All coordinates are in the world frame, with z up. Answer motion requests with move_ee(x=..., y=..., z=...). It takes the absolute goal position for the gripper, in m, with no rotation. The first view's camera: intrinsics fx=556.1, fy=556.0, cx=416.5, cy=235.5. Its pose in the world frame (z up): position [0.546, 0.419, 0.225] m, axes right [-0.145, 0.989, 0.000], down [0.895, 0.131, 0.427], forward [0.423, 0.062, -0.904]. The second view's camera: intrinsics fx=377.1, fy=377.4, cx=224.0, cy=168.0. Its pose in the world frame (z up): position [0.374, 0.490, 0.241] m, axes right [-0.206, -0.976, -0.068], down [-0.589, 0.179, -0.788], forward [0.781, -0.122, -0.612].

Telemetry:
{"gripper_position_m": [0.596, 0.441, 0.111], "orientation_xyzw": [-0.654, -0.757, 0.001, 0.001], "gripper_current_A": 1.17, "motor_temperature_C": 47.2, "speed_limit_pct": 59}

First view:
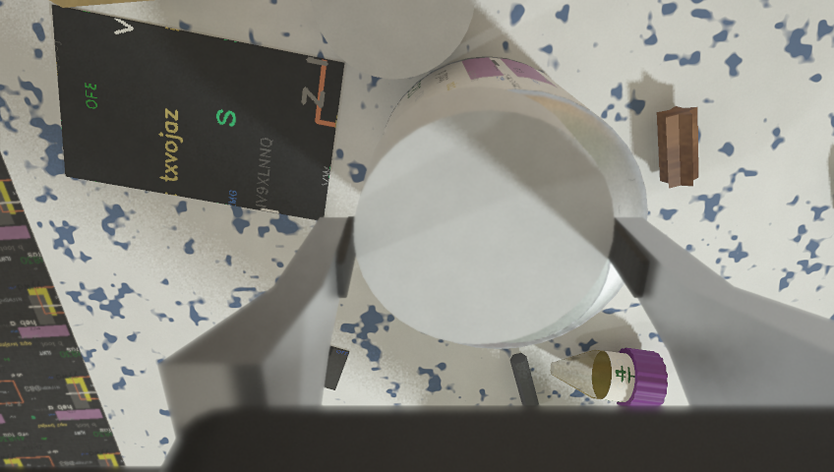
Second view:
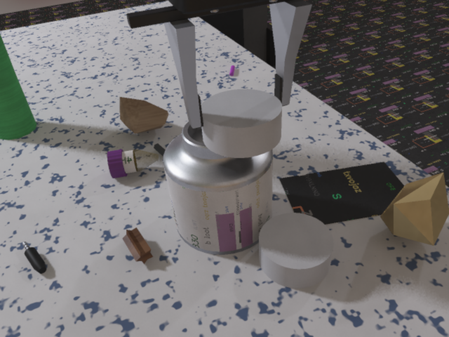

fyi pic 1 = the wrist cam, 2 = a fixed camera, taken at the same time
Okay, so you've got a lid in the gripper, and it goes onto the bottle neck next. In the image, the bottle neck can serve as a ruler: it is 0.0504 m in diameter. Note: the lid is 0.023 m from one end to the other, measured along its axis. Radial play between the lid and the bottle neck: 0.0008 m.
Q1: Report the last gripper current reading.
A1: 1.17 A
